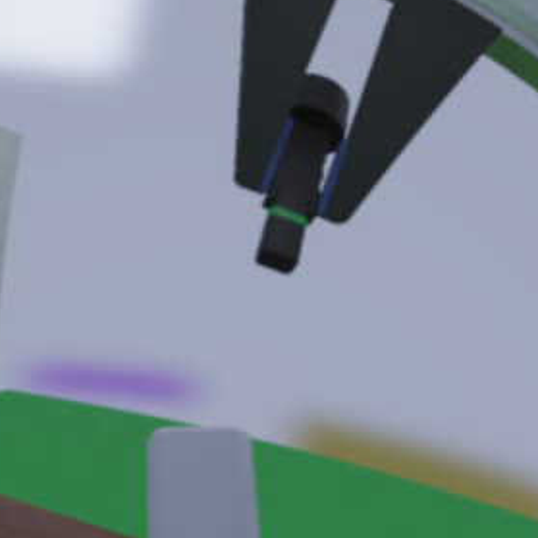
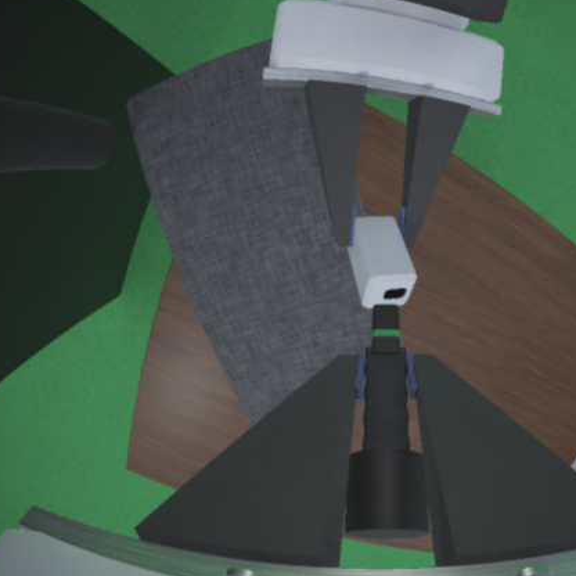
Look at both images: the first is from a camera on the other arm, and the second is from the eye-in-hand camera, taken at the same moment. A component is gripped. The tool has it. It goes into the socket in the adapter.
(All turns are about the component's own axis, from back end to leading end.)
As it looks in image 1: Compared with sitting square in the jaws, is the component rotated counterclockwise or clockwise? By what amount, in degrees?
0.0°

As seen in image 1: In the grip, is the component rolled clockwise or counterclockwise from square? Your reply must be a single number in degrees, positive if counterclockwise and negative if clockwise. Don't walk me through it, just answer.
0.0
